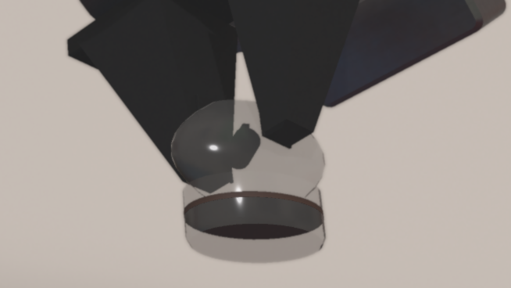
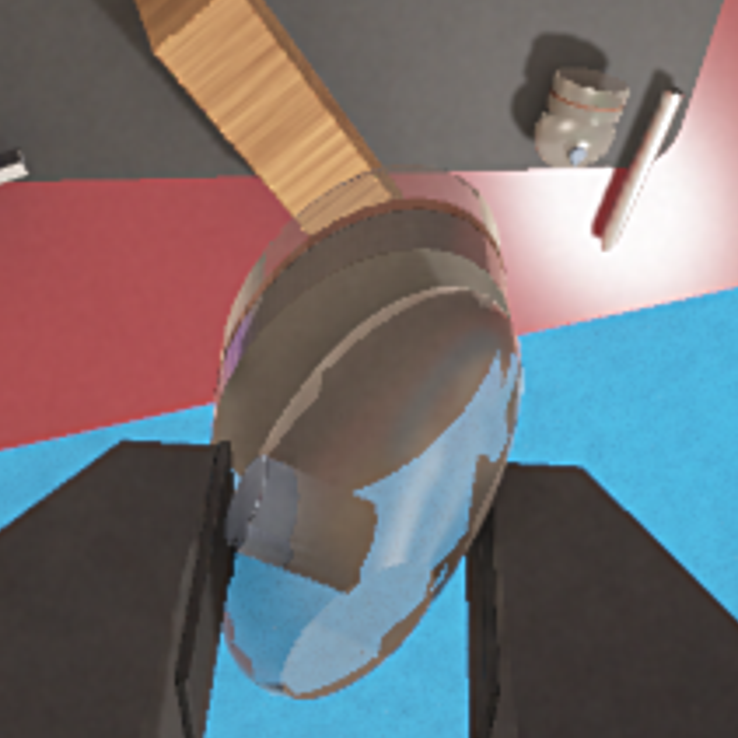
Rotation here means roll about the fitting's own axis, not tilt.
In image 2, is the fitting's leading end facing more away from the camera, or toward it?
Away

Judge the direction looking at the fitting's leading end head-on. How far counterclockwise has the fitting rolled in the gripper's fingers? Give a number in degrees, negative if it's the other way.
+29

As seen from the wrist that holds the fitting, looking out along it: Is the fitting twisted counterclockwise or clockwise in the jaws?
Clockwise

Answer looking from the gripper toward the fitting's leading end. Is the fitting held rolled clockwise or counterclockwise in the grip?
Clockwise
